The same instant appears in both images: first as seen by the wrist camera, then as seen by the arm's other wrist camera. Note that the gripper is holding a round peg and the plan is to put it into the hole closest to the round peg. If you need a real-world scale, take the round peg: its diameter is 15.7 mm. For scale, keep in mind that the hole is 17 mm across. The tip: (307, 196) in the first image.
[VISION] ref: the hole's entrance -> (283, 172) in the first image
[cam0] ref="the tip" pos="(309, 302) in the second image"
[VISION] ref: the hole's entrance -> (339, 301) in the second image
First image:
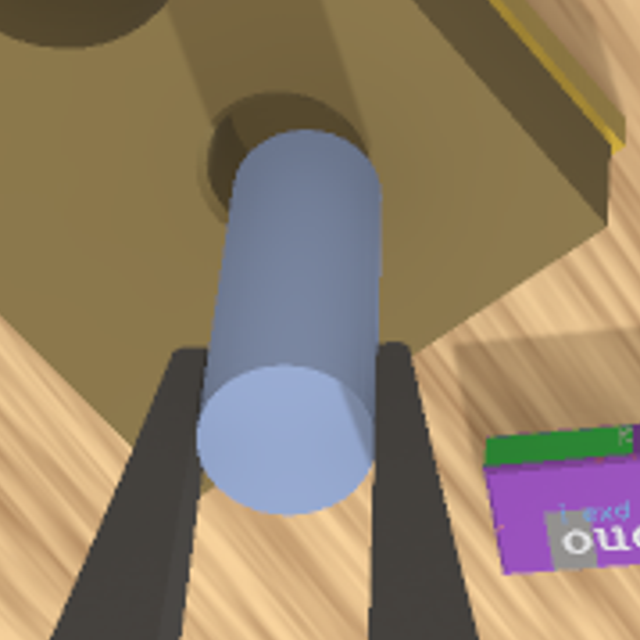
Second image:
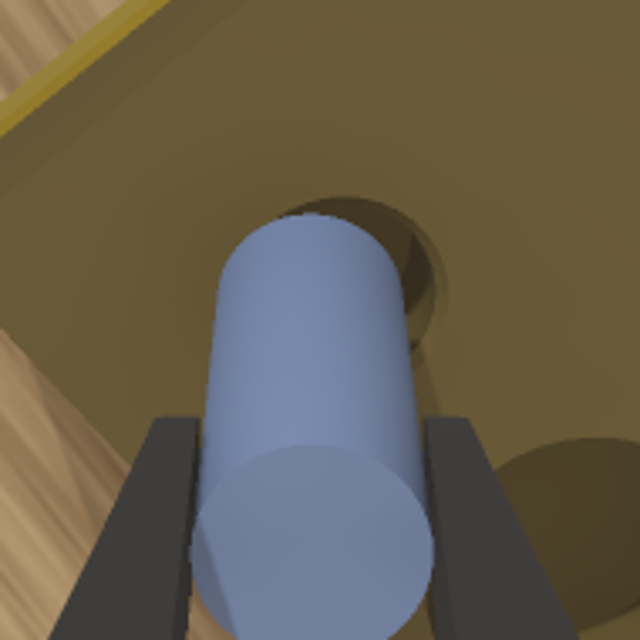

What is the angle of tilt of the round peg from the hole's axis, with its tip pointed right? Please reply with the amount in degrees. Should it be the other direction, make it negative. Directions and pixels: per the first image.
-6
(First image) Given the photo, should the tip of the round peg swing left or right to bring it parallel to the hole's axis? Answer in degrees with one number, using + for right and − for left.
+6
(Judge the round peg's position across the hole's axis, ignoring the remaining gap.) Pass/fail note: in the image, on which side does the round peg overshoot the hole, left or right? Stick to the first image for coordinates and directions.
Right
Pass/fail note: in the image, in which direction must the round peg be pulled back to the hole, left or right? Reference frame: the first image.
Left
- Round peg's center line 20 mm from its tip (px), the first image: (298, 294)
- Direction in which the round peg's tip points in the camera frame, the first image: [0.00, -0.46, 0.89]
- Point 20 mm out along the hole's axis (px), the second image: (370, 396)
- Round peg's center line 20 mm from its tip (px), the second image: (310, 398)
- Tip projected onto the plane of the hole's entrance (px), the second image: (306, 289)
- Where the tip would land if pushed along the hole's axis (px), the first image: (311, 183)
